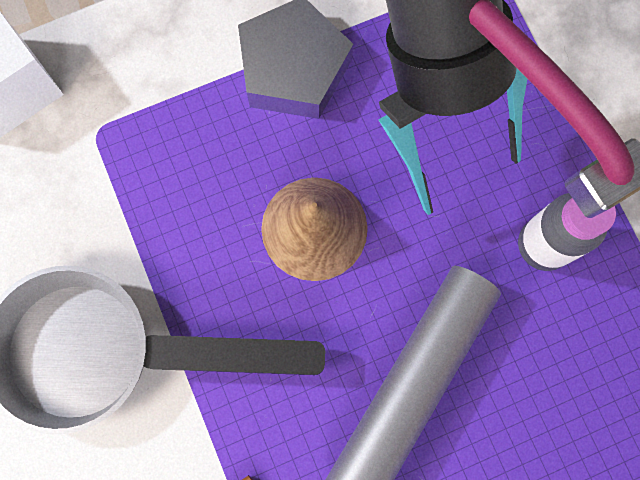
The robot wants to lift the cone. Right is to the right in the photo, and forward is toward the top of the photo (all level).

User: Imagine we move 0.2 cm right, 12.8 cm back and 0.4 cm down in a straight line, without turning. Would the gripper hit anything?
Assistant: No.
